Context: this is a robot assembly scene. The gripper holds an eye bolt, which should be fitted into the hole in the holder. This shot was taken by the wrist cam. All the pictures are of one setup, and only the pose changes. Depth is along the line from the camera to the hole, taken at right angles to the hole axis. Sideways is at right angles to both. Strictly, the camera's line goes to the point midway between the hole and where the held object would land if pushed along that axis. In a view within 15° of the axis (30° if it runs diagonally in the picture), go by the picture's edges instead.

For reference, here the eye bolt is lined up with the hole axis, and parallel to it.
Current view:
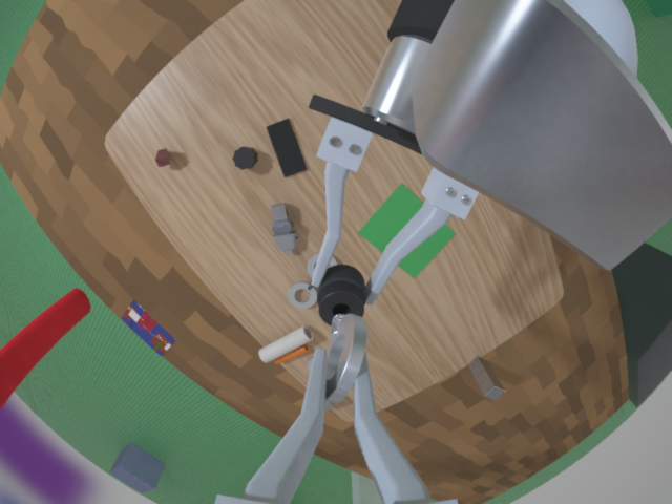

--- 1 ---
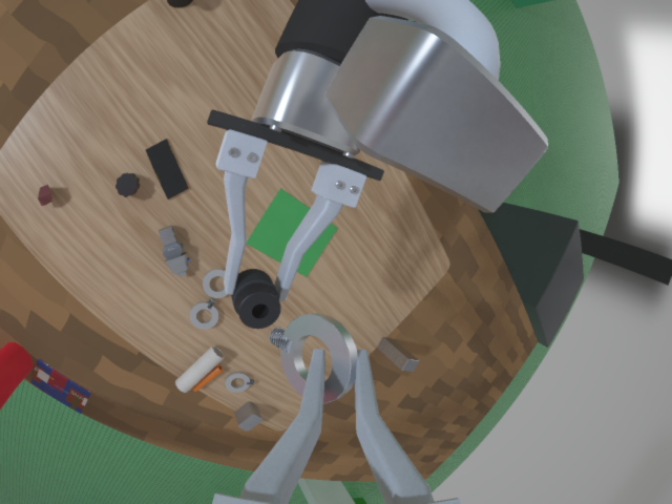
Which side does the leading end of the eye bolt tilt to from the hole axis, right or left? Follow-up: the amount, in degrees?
Left, 26°
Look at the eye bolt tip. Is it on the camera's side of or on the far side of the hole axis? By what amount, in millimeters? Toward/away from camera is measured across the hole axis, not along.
0 mm
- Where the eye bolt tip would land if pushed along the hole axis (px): (264, 309)

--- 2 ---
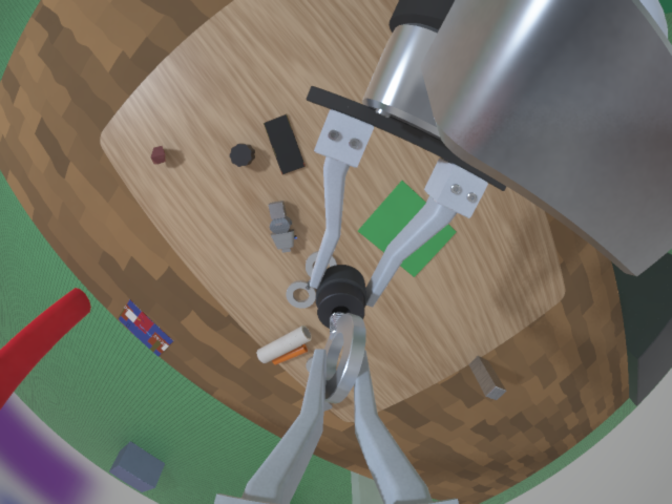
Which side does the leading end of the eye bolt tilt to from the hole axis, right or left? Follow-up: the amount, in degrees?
Left, 1°
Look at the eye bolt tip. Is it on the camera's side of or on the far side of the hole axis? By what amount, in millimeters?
Far side, 2 mm
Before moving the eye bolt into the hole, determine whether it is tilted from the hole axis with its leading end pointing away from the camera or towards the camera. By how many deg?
Towards, 2°
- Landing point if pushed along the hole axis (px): (339, 316)

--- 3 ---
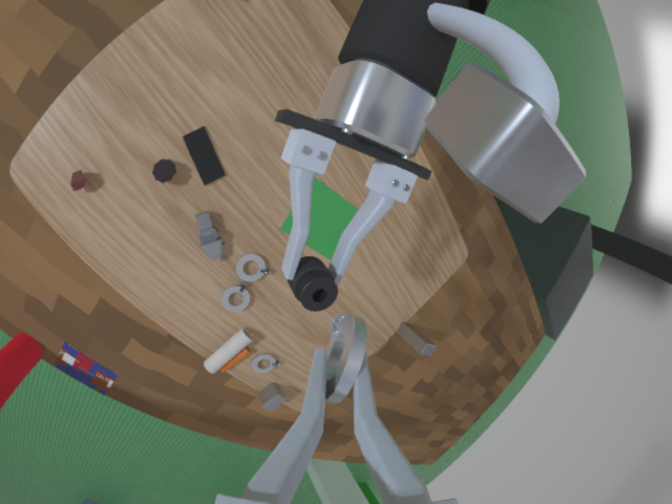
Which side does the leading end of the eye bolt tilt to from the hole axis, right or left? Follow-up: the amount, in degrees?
Right, 21°
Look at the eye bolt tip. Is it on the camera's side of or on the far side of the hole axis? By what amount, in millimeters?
Camera's side, 5 mm
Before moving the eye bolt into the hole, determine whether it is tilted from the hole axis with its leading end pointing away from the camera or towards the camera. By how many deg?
Away, 12°
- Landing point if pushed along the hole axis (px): (318, 286)
